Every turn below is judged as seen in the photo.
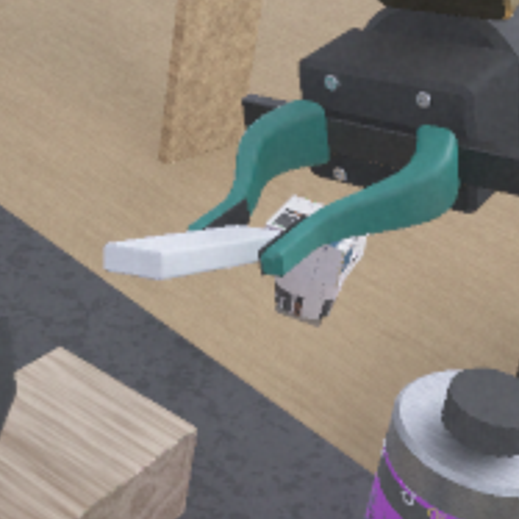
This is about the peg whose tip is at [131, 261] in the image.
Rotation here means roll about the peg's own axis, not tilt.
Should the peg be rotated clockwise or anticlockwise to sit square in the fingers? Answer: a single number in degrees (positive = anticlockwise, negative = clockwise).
-7
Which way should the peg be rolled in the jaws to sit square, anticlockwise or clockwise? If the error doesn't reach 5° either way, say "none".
clockwise
